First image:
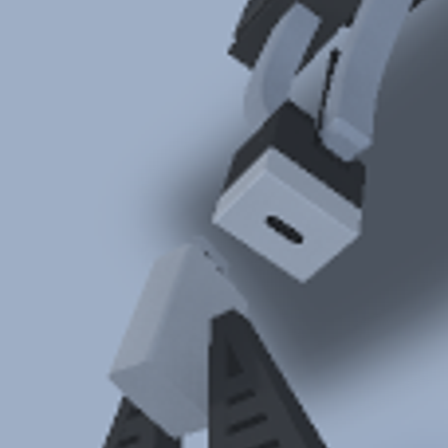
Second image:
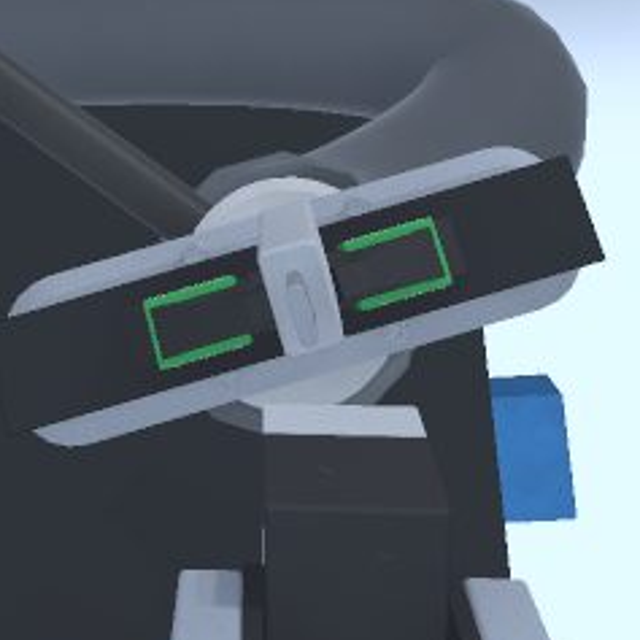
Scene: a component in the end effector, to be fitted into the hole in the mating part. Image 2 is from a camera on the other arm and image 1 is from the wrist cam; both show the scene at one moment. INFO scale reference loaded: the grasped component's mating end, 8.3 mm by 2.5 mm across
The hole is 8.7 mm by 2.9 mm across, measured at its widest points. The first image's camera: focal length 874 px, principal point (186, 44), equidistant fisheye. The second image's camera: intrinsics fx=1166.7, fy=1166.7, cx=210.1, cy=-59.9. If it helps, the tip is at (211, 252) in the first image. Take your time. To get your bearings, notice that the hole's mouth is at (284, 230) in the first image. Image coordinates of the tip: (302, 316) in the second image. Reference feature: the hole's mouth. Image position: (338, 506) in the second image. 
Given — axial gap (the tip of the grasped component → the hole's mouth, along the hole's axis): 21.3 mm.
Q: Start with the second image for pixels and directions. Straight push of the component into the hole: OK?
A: Not yet. Turn the component 17° counterclockwise, as seen from its back end. Move the component 1.4 mm right and 14.5 mm farther from the camera. Then push it straight in.
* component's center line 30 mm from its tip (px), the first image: (165, 389)
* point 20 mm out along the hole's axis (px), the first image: (267, 302)
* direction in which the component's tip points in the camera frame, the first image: [0.23, -0.46, 0.86]
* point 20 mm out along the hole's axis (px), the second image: (328, 431)
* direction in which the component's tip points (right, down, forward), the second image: [-0.05, 0.00, -1.00]
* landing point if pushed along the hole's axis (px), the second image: (309, 377)
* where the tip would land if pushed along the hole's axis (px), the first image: (235, 177)
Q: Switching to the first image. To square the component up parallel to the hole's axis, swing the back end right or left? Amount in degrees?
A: 0°
